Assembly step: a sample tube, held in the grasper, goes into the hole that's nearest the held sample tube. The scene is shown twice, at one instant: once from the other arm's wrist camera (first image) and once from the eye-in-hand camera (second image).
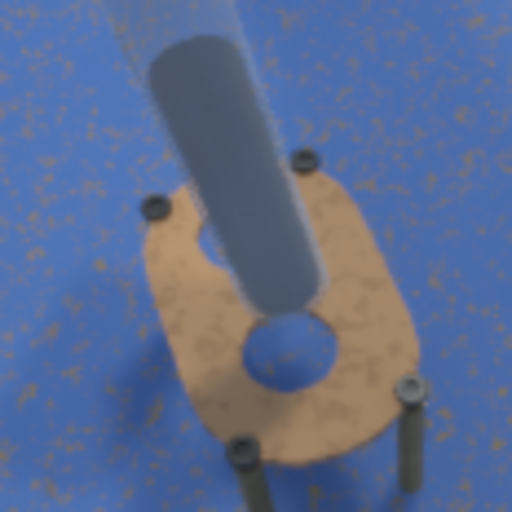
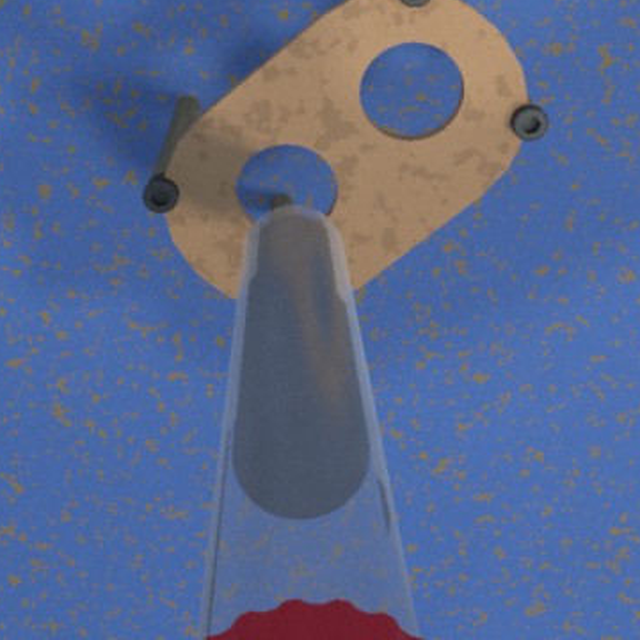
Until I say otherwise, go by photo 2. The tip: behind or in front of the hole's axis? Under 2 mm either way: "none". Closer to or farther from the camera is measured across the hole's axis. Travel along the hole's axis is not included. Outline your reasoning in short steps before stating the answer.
Photo 2: tip at [293, 251], hole at [286, 191]
Photo 1: tip at [285, 290], hole at [289, 348]
Let g be the gap along the axis, d the offset away from photo 2's camera, and s the offset to the right in photo 2
s ≈ 1.0 mm
In photo 2 it looks 8.3 mm out along the axis: 0.46 g + 0.89 d - 0.01 s = 8.3
In photo 1 it looks 9.1 mm out along the axis: 0.5 g - 0.44 d + 0.74 s = 9.1
Solving: g = 17.1 mm, d = 0.5 mm
Final answer: none
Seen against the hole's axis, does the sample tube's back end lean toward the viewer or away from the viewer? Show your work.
If it were straight, the sample tube would be seen about 31° from end-on
It's seen about 22° from end-on
Its back end leans 31 - 22 = 9° toward the viewer, so its tip points away from the viewer
Final answer: Toward
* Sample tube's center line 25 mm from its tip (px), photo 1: [241, 183]
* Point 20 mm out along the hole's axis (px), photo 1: [278, 284]
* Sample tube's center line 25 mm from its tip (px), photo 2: [296, 336]
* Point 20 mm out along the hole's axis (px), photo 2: [286, 259]
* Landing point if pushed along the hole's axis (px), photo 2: [293, 194]
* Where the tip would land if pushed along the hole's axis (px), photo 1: [294, 344]
